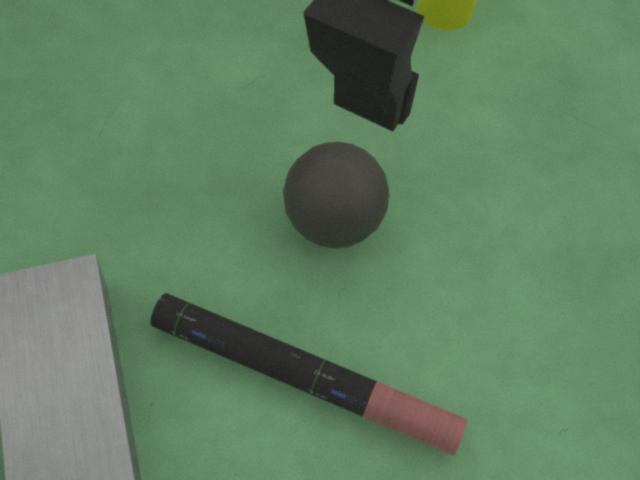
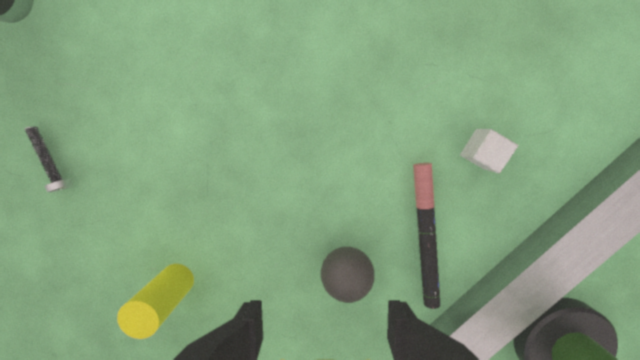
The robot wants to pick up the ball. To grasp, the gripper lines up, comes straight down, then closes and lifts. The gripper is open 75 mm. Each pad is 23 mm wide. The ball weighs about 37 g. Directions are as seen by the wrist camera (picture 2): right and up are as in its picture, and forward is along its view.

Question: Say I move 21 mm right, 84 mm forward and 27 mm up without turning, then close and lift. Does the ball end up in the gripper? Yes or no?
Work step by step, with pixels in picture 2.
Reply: Open fingertips: (304, 244) and (389, 244)
Their height above the table: 29 mm
Way in: clear.
The fingers overlap it by 12 mm from their tips.
They only catch its edge, so the first finger pushes it aside.
Answer: No

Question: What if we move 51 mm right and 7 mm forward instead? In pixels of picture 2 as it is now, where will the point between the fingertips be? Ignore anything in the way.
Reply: (406, 314)

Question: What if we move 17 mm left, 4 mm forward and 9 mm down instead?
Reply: (296, 331)

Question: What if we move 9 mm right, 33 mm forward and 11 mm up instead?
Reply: (336, 282)

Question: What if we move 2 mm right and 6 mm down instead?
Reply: (328, 329)

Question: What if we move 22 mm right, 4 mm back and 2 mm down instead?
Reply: (362, 325)

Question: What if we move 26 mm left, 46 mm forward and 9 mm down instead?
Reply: (289, 303)

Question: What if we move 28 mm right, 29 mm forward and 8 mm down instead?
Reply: (364, 311)

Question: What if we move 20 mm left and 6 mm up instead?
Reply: (291, 309)
